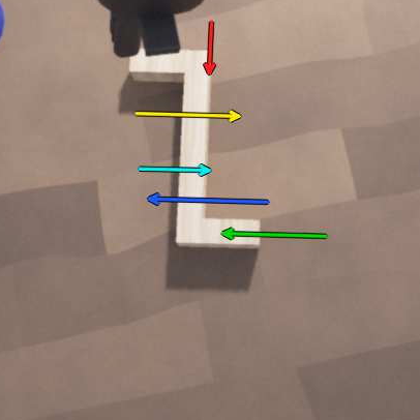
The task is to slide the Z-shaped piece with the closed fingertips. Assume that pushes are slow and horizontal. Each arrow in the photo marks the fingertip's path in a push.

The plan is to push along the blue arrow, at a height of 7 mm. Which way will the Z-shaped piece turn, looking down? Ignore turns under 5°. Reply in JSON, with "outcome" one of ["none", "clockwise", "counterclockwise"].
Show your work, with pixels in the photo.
The push goes from (267, 202) to (149, 198).
In the photo, it goes mostly left.
The center of mass is at (194, 147).
The push's line passes below the center of mass.
Pushing left, below the center of mass, turns it clockwise.
Answer: {"outcome": "clockwise"}
